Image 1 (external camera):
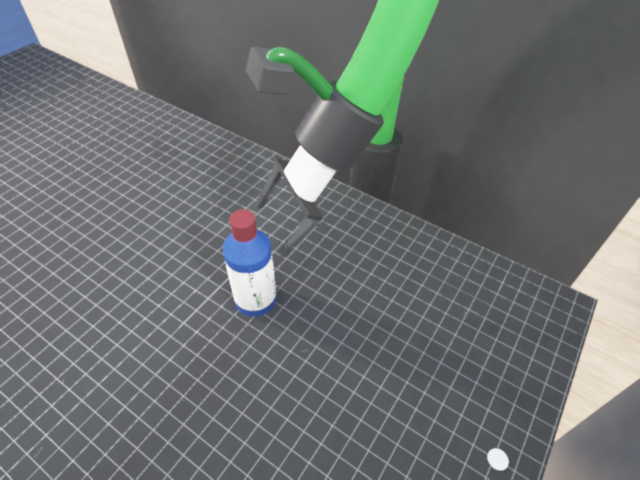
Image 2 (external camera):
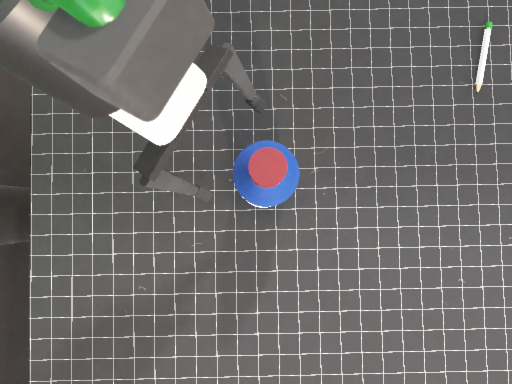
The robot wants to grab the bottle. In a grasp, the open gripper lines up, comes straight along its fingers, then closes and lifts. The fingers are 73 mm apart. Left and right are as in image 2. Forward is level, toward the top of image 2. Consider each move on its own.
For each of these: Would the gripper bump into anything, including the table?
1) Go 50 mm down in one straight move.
No
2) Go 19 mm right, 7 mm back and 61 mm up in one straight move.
No
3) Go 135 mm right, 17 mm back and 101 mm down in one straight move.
Yes
